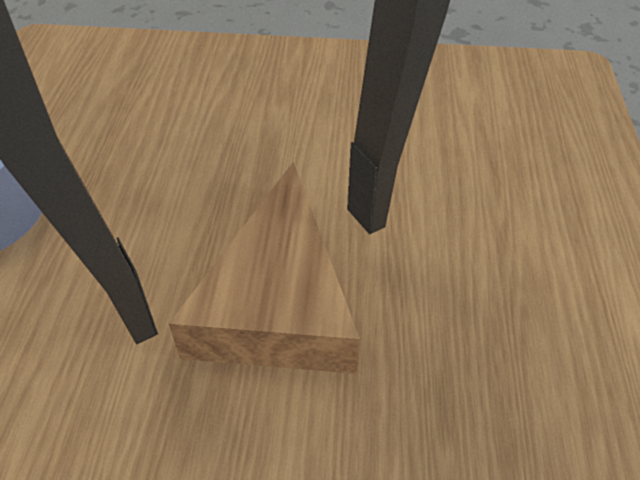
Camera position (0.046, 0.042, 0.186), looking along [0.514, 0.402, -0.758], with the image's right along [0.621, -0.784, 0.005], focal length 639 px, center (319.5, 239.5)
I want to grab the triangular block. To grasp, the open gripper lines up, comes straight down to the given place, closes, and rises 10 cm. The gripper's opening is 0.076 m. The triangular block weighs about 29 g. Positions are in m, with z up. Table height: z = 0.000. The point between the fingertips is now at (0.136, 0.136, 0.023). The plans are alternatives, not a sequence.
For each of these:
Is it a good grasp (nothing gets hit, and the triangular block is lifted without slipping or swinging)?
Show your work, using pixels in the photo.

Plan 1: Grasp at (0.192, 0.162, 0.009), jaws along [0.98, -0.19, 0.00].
Open fingertips: (230, 217) and (376, 133)
Their height above the table: 0.009 m
Way in: clear.
The fingers overlap it by 0.013 m from their tips.
They only catch its edge, so the first finger pushes it aside.
Answer: No

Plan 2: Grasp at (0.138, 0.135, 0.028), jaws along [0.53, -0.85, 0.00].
Open fingertips: (151, 243) and (386, 264)
Their height above the table: 0.028 m
Way in: clear.
Between the pads: nothing. They close 0.007 m short of it.
Answer: No

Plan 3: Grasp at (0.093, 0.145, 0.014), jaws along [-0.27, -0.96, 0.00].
Open fingertips: (99, 277) and (211, 455)
Their height above the table: 0.014 m
Way in: clear.
Between the pads: nothing. They close 0.002 m to the side of it.
Answer: No
